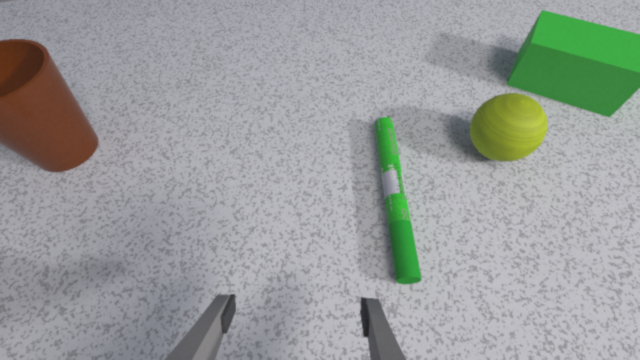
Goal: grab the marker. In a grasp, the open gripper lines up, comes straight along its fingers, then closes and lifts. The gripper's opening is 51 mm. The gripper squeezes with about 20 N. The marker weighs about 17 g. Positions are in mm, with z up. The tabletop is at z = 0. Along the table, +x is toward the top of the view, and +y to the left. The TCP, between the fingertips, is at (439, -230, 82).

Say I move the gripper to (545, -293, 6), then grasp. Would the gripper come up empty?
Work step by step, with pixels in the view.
Open fingertips: (356, 185) and (422, 187)
Their height above the table: 6 mm
Way in: clear.
The fingers overlap it by 20 mm from their tips.
Width at the pads: 15 mm
Once gripped, the pads press on it head-on.
Weight: about 17 g
Center of mass: (394, 189)
The pads can hold that.
Answer: No.

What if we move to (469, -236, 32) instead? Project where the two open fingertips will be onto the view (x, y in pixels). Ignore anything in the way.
(272, 269) and (359, 271)

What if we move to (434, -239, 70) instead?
(261, 322) and (379, 325)

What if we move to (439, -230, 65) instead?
(242, 310) and (355, 313)

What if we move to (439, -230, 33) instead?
(255, 324) and (351, 327)

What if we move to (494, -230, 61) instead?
(257, 209) and (349, 211)

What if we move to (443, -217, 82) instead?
(205, 291) and (327, 294)
